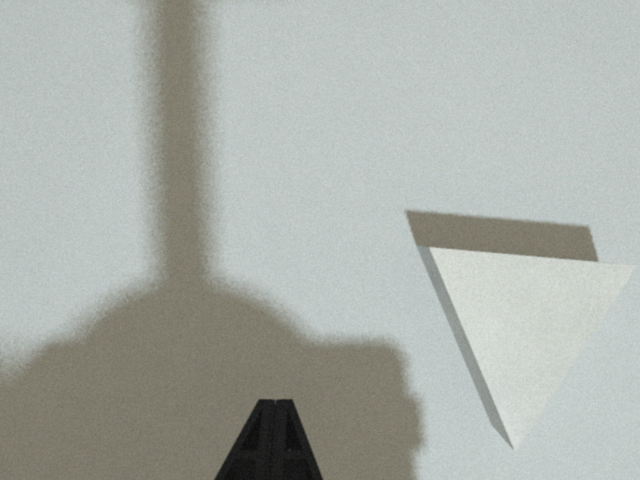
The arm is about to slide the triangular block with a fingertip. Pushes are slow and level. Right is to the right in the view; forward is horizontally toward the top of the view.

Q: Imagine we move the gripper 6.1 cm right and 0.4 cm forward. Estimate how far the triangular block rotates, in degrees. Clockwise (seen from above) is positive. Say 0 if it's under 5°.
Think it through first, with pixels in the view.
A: The push goes from (277, 420) to (536, 401).
In the view, it goes mostly right.
The center of mass is at (513, 316). Projected to the push's height, it's at (518, 317).
The push's line passes below the center of mass.
Pushing right, below the center of mass, turns it counterclockwise.
Answer: -34

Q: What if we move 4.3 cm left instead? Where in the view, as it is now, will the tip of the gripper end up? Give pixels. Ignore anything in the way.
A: (95, 420)

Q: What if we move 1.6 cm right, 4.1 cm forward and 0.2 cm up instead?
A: (346, 245)
